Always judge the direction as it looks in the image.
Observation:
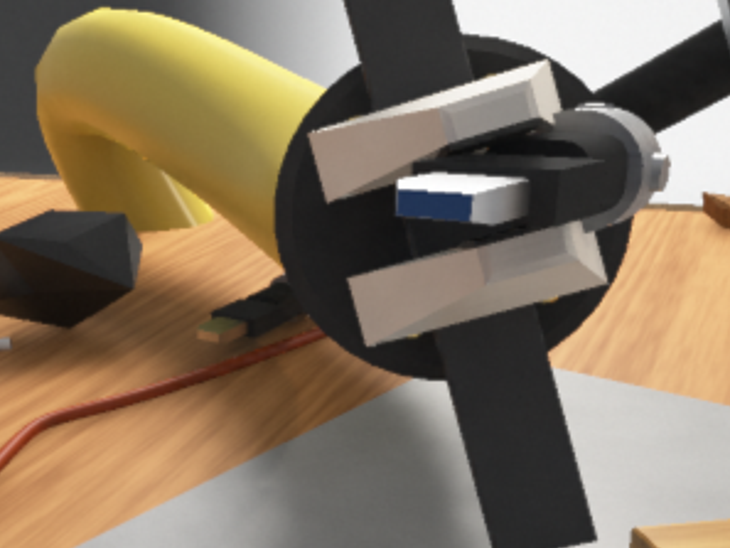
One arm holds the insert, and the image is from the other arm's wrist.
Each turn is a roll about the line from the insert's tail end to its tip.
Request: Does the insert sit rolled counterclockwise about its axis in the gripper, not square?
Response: No
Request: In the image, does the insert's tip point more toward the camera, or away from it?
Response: Toward
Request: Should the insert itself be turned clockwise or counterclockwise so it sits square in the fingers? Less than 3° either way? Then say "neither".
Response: Counterclockwise
